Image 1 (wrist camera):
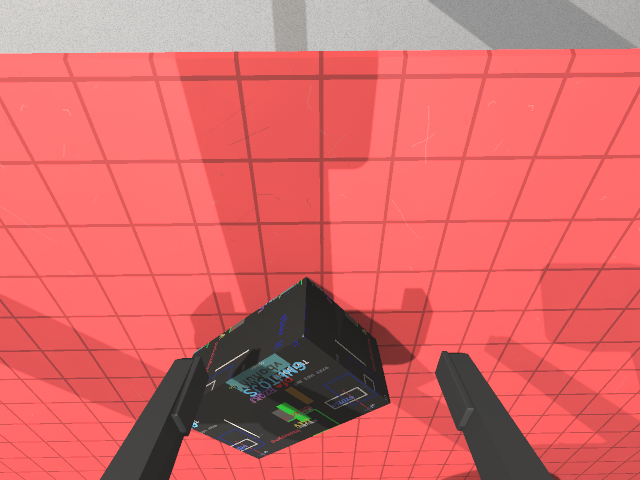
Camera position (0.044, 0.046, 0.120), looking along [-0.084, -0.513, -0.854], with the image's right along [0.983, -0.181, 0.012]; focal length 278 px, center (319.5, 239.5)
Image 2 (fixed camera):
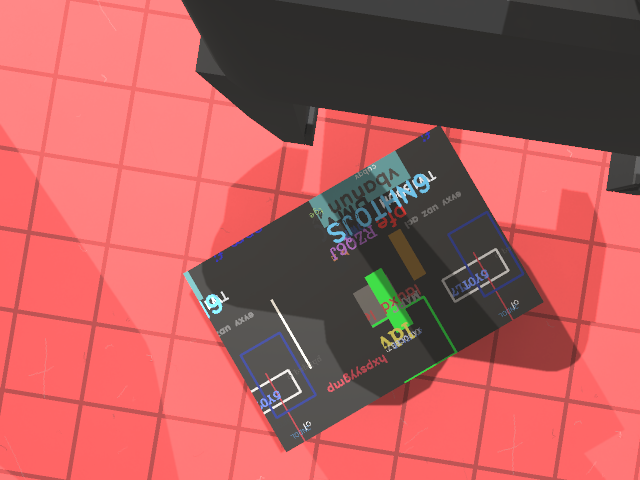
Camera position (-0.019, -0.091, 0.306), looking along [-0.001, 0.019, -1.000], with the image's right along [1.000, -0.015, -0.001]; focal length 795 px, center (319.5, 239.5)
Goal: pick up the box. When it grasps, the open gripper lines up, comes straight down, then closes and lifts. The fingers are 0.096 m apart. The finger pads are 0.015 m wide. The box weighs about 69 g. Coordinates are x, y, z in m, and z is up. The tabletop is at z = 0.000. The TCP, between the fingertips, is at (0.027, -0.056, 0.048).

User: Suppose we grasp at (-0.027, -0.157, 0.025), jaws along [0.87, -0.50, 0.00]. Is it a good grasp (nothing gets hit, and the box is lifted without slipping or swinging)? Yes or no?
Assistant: No
